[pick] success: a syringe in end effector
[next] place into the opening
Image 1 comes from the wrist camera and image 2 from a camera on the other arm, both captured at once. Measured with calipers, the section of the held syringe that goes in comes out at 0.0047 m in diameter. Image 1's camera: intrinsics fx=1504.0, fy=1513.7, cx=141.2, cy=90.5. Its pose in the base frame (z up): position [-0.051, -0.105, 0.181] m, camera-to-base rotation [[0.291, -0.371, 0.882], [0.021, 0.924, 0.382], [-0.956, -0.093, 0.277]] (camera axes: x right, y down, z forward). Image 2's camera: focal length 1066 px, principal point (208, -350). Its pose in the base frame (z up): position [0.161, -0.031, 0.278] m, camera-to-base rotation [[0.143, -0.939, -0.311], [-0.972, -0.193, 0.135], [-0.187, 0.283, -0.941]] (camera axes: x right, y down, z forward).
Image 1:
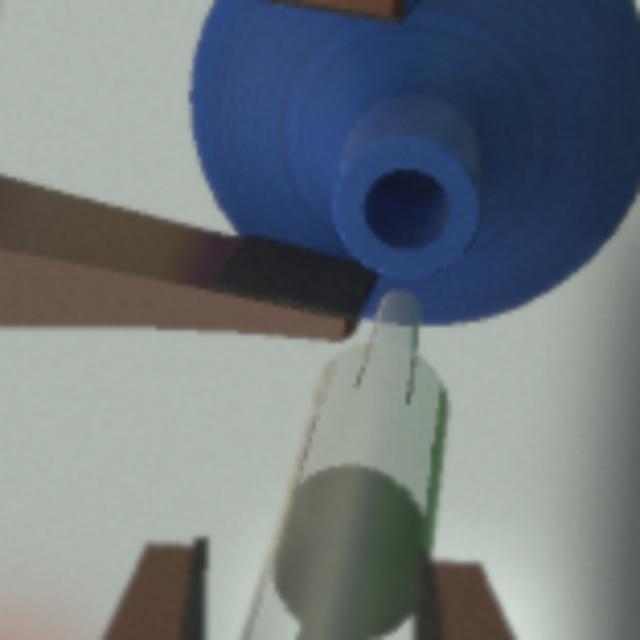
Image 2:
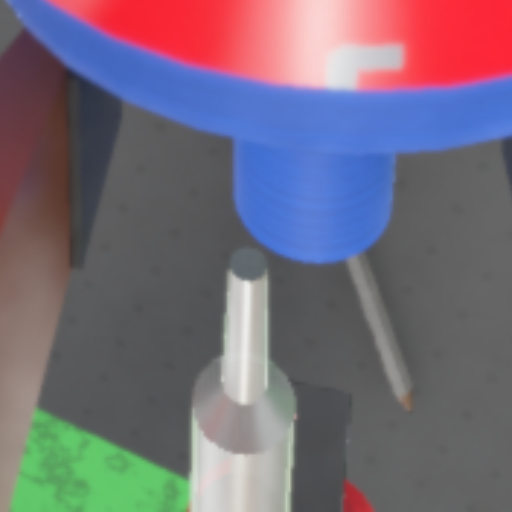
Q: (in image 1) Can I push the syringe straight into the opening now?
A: No. Swing the syringe's back end 2° right, pivoting on its tip. Shift the syringe 6 mm closer to the camera. Then slide it straight in.
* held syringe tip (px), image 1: (400, 309)
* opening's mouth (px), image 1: (406, 209)
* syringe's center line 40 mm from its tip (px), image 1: (352, 542)
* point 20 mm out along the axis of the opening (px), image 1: (399, 285)
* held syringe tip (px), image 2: (248, 264)
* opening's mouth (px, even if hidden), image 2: (312, 194)
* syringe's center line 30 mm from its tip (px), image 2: (241, 469)
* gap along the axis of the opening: 11 mm
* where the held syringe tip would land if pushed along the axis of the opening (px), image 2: (249, 183)
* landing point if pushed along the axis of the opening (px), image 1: (404, 267)
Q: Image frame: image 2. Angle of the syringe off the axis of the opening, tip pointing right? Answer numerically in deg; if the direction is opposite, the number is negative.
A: 1
